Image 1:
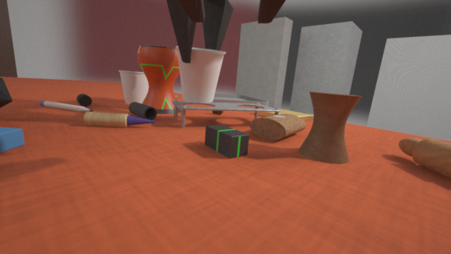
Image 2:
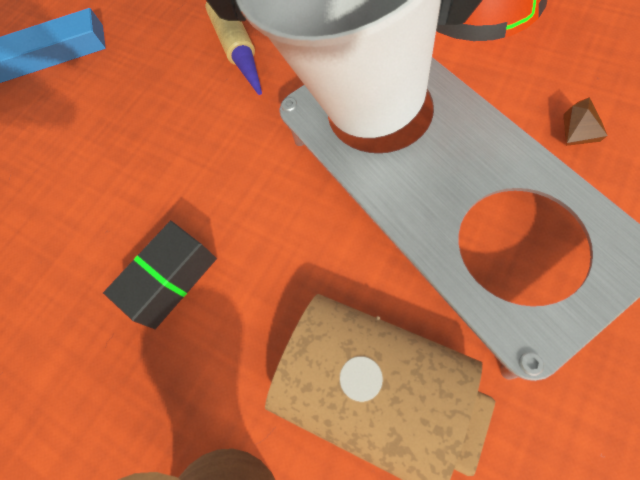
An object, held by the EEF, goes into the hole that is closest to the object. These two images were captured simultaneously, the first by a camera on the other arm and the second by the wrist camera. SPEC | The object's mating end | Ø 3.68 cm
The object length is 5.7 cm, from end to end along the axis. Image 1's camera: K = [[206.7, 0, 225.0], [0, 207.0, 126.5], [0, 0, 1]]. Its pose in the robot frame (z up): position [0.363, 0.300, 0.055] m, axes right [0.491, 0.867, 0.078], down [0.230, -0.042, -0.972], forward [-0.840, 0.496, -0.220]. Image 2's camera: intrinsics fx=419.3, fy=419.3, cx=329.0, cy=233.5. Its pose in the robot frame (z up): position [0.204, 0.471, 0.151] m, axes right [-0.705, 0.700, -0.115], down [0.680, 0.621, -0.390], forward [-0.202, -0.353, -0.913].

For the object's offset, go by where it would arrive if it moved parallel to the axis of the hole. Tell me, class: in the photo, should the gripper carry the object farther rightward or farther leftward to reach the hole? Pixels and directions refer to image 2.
It should carry it farther rightward.
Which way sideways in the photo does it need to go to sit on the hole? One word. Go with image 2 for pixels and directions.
right
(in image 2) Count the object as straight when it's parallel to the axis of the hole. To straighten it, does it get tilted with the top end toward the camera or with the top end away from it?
Top away
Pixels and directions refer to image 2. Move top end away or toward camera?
away
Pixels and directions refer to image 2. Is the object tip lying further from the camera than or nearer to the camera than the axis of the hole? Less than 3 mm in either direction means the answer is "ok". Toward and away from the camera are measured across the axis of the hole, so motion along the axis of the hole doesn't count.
ok
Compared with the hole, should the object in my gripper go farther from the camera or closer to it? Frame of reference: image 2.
It should go closer to the camera.
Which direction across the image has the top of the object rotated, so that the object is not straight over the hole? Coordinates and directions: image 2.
Left
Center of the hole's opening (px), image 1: [199, 104]
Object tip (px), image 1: [198, 98]
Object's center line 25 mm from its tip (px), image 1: [199, 78]
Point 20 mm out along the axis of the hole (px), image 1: [200, 88]
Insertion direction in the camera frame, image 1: [-0.08, 0.97, 0.22]
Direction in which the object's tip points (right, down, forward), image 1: [-0.11, 0.92, 0.37]
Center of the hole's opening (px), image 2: [380, 108]
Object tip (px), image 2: [374, 93]
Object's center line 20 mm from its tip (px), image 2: [364, 54]
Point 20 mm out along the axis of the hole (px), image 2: [379, 69]
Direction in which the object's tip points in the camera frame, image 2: [0.26, 0.31, 0.92]
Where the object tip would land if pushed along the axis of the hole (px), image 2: [374, 106]
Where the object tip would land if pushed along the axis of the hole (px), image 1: [197, 104]
